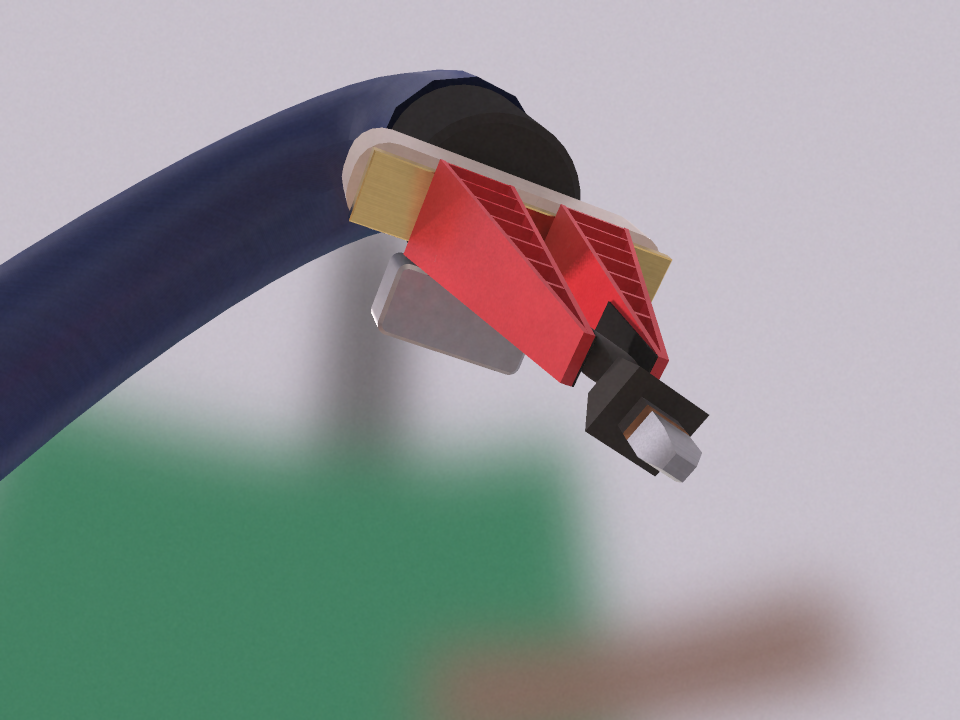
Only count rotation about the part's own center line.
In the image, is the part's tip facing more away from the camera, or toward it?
Toward

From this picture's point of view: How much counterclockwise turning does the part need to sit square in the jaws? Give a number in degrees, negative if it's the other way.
15.3

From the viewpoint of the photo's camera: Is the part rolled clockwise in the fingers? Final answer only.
Yes

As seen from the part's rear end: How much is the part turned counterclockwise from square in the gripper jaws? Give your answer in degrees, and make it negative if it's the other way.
15.3

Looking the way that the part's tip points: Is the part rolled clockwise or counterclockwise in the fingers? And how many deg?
15.3° counterclockwise
